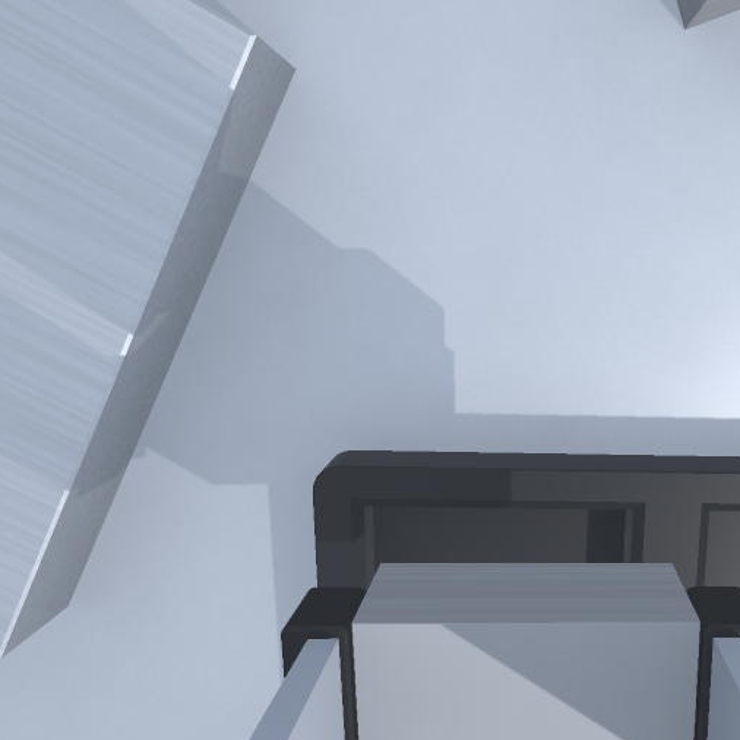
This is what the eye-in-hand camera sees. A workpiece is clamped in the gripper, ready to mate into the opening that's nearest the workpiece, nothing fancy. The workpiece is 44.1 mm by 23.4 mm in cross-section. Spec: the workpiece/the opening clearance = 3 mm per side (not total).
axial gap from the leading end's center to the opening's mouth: 32.9 mm
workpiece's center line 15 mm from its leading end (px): (527, 674)
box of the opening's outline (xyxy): [362, 508, 634, 658]
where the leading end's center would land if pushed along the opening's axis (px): (524, 568)
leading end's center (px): (527, 634)
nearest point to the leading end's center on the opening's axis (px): (495, 655)
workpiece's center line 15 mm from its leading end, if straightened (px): (528, 674)
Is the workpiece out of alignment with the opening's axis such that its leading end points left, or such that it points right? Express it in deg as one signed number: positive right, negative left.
1
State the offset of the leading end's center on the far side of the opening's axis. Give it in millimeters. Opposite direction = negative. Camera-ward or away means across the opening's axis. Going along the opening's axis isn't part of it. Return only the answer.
-3.5
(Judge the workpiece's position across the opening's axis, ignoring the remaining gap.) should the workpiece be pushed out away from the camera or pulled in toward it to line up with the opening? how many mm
pushed out away from the camera, 3.5 mm
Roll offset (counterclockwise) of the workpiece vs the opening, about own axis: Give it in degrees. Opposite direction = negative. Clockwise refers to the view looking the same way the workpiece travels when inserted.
1
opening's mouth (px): (498, 586)
